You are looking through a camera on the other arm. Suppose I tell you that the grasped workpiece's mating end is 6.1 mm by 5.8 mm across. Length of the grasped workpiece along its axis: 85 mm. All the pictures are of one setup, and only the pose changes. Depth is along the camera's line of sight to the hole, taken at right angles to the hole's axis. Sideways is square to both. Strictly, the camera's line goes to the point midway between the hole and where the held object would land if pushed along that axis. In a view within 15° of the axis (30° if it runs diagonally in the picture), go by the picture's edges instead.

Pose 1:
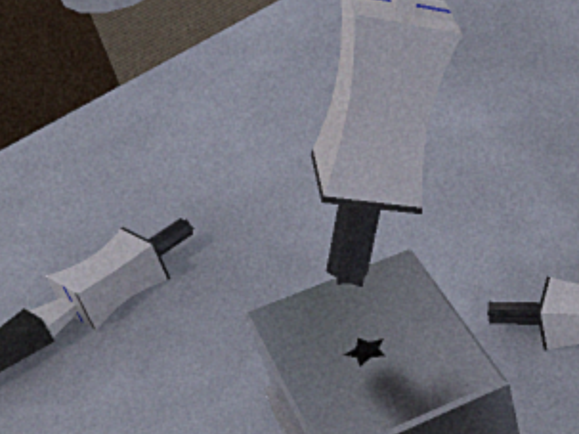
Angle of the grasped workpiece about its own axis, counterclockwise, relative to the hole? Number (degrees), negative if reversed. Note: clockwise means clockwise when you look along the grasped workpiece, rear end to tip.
-13
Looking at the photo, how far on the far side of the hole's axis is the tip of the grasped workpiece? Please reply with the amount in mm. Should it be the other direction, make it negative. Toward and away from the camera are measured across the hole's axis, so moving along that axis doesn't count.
4.4
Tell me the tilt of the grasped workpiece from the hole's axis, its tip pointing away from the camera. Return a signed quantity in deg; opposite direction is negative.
-5
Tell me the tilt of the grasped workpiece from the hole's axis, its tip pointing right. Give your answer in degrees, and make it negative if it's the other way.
-24
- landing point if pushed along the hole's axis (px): (364, 331)

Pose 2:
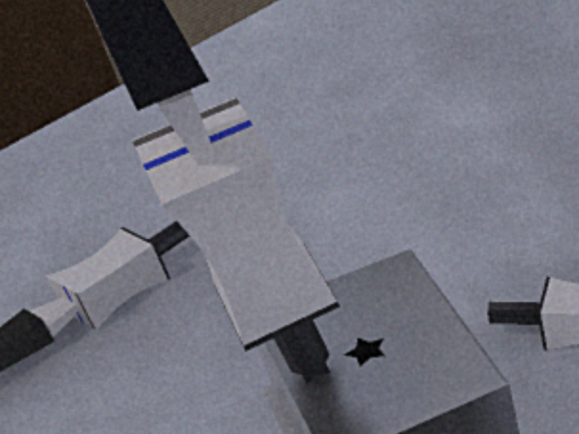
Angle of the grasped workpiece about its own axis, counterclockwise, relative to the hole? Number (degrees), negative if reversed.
-1
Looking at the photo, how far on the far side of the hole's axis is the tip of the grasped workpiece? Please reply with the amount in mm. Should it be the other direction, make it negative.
-1.1
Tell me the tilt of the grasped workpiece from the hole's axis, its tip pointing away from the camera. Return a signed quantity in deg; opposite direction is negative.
3
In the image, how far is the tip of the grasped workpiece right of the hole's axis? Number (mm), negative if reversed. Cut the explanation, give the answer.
-8.1
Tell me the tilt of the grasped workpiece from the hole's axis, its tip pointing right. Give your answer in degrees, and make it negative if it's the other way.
5
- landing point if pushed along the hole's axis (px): (314, 372)

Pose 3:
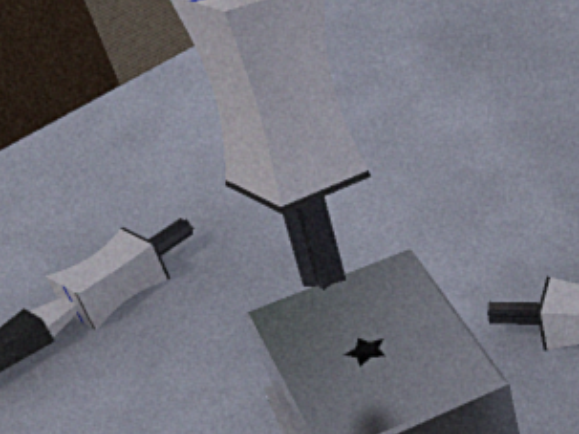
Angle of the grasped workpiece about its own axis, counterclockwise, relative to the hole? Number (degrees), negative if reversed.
15
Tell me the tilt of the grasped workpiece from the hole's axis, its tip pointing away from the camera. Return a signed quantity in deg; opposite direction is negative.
-11
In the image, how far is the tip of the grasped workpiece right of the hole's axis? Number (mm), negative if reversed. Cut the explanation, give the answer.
-2.5
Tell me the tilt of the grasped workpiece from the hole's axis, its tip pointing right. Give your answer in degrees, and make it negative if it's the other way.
-2
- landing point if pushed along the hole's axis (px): (349, 354)

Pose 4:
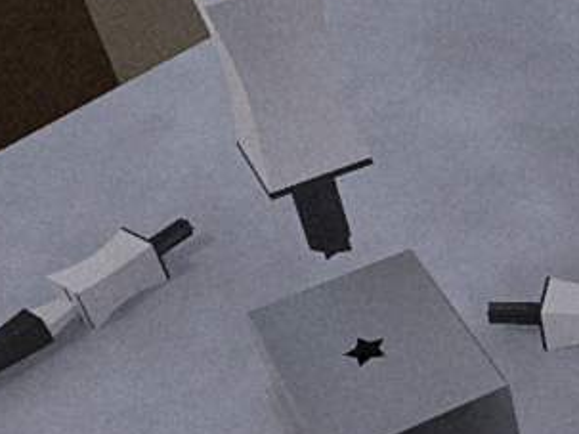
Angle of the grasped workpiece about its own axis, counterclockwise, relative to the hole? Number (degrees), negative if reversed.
0
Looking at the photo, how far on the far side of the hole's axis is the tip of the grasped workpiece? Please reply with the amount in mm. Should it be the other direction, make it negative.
0.0
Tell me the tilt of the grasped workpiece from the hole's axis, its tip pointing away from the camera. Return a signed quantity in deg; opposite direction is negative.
0
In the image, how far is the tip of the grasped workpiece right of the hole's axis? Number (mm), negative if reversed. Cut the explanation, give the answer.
0.0
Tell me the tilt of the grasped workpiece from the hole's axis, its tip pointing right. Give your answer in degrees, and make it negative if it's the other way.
0
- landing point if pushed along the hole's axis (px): (366, 350)

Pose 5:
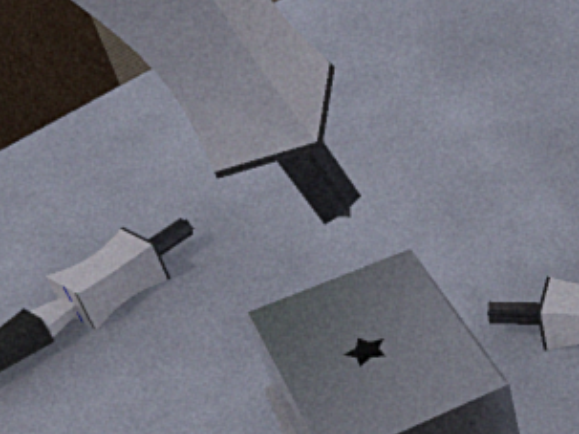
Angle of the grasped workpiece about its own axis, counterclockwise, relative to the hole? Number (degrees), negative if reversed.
-28
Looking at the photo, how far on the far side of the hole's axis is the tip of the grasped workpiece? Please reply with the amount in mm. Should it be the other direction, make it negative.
-6.1
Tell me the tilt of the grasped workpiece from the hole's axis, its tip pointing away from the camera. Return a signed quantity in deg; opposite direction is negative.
3
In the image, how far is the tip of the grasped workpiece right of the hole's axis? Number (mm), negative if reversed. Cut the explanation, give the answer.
2.3
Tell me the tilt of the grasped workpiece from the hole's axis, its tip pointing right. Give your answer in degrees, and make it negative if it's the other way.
15
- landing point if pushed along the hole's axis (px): (389, 372)

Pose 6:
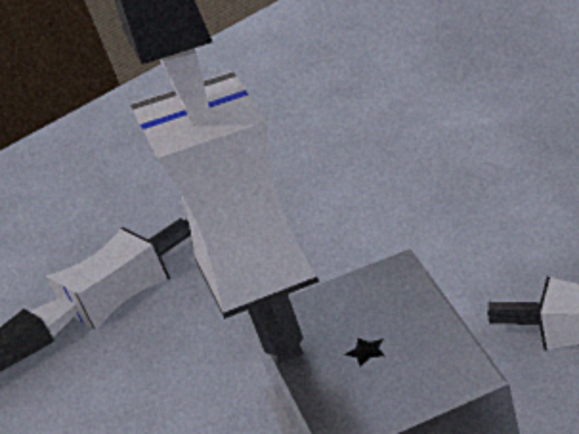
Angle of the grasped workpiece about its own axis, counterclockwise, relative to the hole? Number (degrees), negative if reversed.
0
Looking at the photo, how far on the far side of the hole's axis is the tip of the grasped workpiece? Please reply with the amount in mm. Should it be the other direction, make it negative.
4.9
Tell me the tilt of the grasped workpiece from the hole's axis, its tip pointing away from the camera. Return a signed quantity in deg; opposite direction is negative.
0
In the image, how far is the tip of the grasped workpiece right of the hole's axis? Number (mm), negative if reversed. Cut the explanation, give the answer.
-10.9
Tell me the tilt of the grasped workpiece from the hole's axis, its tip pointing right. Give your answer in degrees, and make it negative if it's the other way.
0
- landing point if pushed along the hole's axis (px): (288, 353)

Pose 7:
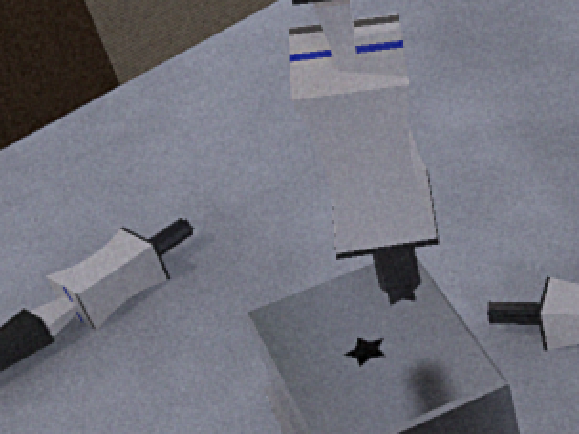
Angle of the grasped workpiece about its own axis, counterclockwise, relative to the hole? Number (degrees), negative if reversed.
-18
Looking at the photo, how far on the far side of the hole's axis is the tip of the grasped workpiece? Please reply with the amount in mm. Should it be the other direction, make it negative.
1.1
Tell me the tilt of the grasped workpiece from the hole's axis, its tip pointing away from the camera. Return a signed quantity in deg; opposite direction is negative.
7
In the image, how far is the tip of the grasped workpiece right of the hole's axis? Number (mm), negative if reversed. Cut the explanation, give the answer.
7.4
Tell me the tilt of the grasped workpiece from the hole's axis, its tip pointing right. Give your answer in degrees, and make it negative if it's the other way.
-1
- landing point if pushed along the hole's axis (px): (413, 332)

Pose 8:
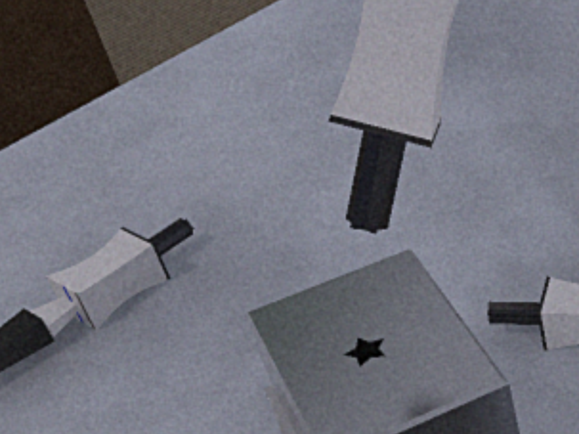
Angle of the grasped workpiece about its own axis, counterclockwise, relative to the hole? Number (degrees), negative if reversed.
-28
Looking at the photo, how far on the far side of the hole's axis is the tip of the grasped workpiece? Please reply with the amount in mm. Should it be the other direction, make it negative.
3.3
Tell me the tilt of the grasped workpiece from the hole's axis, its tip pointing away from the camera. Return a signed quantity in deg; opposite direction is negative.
-14
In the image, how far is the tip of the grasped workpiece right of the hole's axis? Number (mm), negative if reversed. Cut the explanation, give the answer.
5.0
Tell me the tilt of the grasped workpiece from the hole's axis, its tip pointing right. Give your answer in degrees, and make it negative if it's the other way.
-26
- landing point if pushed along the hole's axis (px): (394, 327)
